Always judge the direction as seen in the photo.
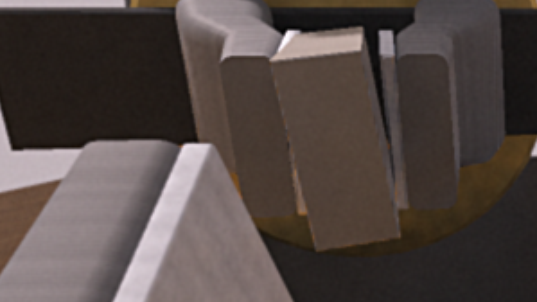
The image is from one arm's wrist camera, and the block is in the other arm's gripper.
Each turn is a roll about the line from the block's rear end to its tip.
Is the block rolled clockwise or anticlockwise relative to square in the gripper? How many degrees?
Anticlockwise, 6°
